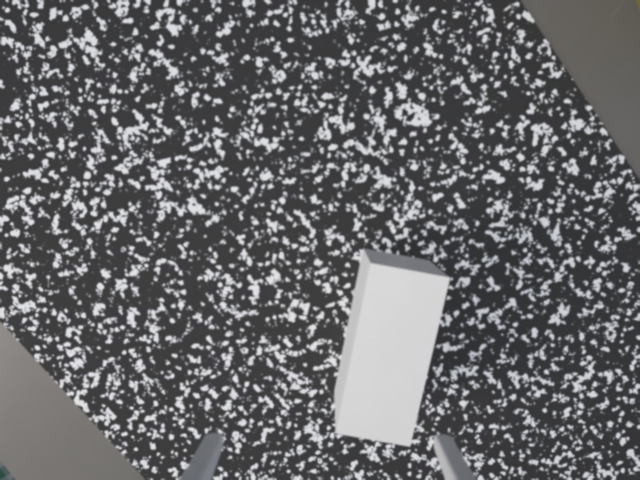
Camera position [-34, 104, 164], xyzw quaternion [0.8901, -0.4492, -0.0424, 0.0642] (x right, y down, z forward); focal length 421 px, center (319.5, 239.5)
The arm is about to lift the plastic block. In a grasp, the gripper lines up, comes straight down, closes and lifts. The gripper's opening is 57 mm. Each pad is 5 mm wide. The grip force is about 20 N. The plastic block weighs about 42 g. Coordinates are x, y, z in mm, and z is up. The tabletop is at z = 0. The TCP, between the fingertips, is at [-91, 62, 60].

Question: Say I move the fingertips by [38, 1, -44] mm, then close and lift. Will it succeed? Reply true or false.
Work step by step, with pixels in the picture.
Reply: Open fingertips: [309, 286] and [468, 286]
Their height above the table: 16 mm
Way in: clear.
The fingers overlap it by 13 mm from their tips.
Width at the pads: 27 mm
Once gripped, the pads press on it about 5° from head-on.
Weight: about 42 g
Center of mass: [385, 341], 22 mm horizontally from the middle of where it's gripped
The pads can hold that.
Answer: true

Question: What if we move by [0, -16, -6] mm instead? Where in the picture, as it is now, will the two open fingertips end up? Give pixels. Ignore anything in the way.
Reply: [273, 457] and [472, 458]

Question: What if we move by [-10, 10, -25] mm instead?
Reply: [201, 398] and [373, 399]

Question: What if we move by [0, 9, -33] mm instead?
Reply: [225, 366] and [390, 367]

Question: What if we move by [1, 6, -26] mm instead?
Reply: [228, 379] and [401, 380]

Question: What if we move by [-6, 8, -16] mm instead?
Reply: [203, 408] and [388, 410]

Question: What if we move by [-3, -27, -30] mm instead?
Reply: [301, 436] and [466, 437]

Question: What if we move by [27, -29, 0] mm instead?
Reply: [368, 424] and [583, 425]

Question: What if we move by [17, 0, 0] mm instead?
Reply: [259, 392] and [475, 393]
